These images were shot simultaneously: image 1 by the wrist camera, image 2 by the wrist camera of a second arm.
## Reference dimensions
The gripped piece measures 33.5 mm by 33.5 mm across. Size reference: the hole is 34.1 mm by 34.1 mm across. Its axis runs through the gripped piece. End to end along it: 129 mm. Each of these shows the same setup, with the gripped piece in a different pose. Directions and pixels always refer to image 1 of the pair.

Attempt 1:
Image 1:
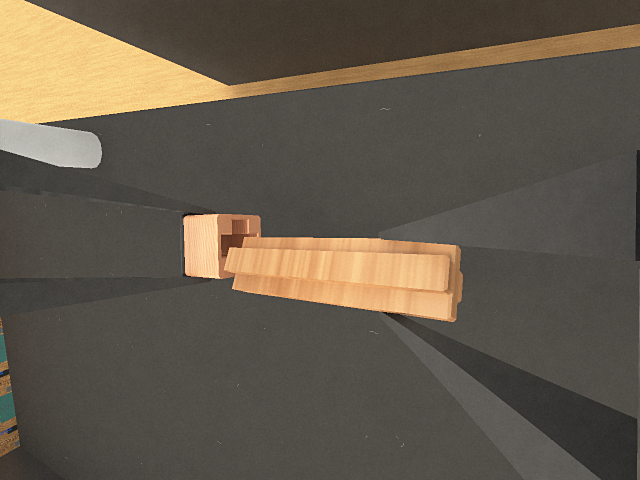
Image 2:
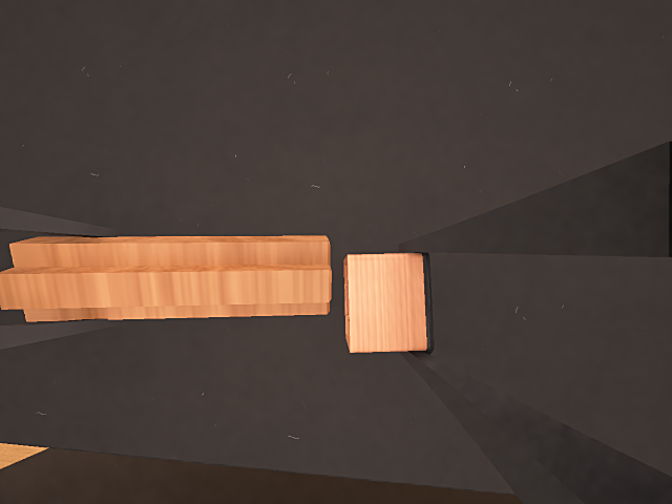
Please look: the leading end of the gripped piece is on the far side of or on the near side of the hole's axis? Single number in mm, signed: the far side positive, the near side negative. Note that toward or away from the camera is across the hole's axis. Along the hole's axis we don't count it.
-4.3
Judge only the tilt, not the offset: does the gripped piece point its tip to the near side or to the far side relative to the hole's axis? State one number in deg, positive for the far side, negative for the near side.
+3.9
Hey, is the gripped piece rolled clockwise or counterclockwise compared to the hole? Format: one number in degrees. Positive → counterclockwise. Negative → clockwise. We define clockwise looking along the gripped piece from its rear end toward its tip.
-18.9
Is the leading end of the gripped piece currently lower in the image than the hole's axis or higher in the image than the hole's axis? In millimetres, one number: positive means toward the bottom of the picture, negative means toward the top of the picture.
+13.1

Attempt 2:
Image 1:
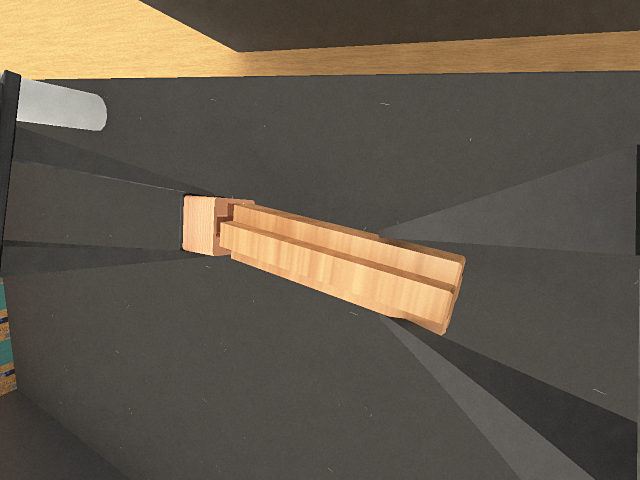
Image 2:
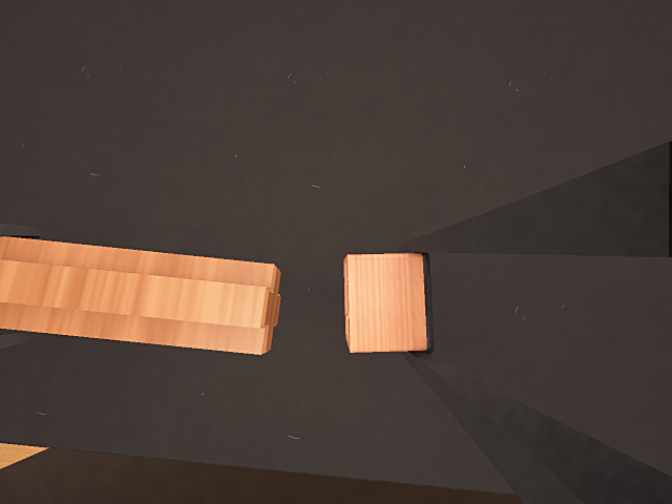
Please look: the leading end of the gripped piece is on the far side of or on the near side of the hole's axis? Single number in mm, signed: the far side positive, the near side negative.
-26.7
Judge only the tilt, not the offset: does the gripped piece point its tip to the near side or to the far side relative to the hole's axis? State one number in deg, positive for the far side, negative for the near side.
-0.9
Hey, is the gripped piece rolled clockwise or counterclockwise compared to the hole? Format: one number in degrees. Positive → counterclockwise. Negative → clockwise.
+6.1

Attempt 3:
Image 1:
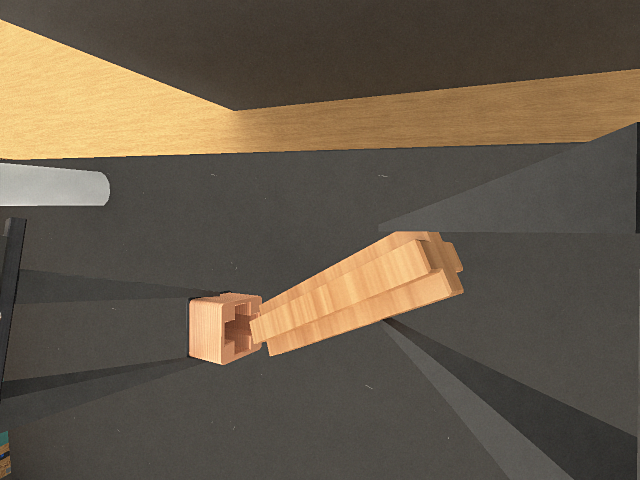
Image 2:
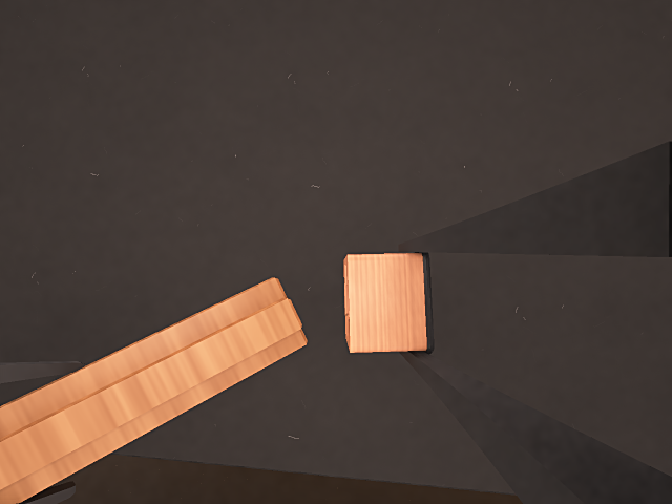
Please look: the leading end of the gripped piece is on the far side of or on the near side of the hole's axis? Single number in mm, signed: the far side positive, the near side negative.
-1.4
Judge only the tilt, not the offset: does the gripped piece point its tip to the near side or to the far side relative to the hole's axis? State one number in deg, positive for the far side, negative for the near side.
+21.8
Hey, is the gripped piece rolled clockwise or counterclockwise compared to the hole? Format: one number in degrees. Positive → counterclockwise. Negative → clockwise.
-4.9
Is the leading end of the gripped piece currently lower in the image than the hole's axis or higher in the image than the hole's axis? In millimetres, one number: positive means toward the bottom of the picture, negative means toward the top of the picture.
-2.7

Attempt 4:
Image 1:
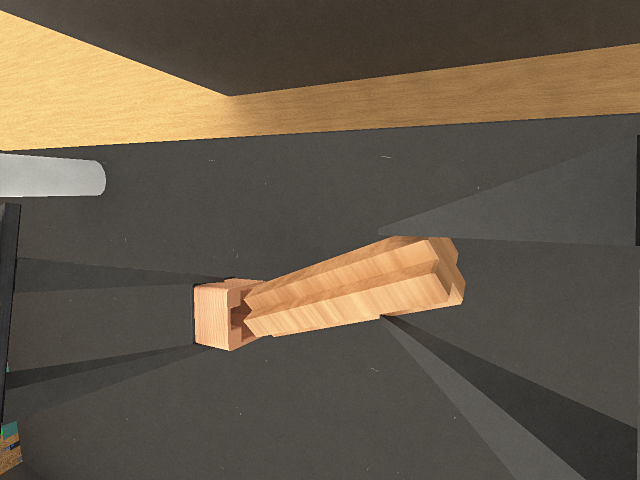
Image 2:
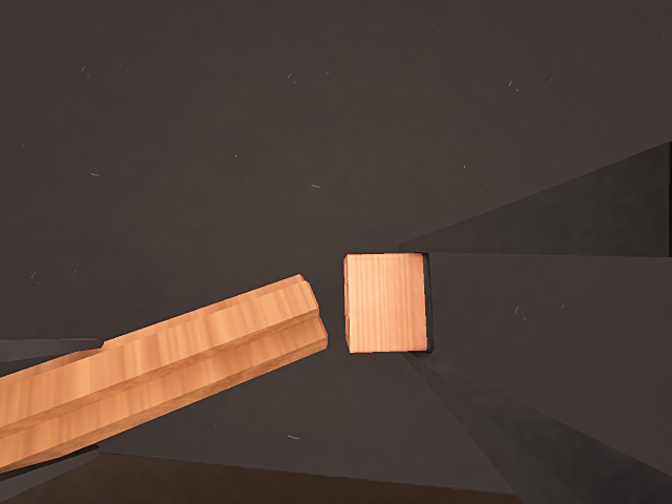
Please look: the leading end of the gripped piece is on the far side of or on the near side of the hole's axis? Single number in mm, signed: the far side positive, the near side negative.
-3.2
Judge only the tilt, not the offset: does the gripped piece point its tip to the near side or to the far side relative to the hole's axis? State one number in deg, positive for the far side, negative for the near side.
+16.5
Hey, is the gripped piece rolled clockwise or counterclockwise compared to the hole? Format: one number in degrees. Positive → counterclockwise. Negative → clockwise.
+28.9
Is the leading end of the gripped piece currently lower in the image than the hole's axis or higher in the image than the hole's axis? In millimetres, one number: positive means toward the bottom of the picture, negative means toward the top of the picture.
-2.7

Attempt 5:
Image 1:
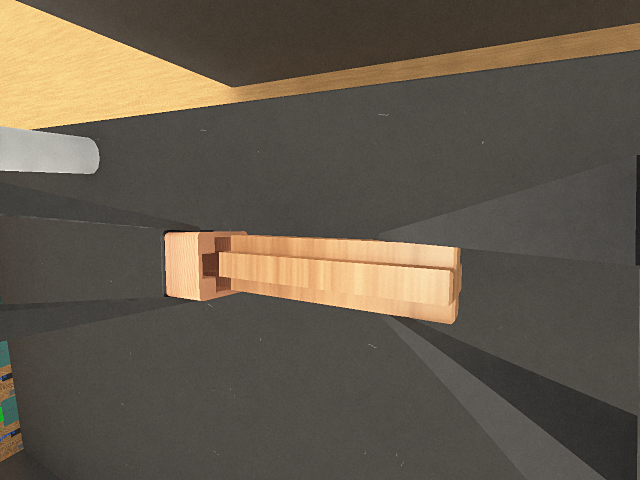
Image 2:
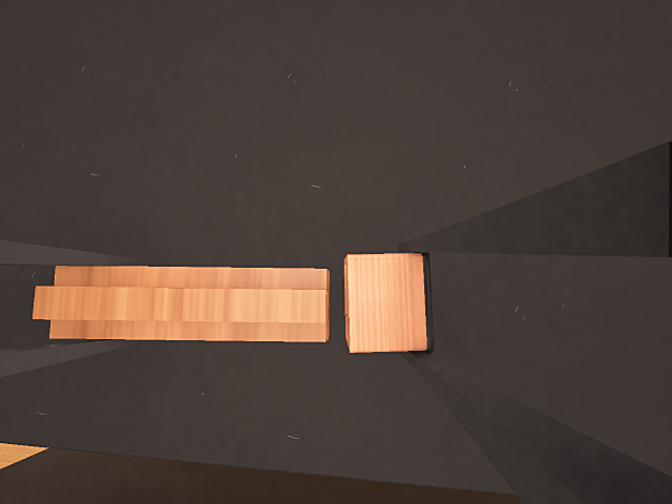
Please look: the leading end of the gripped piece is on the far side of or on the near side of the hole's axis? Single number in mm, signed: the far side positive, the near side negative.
+2.4
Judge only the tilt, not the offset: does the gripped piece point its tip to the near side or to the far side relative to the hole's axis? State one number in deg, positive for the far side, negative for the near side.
-1.4
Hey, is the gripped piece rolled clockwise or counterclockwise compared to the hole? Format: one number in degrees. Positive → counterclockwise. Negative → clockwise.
0.0
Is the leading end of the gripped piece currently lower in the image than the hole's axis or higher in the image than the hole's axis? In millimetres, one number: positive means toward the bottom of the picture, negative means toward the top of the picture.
-1.8
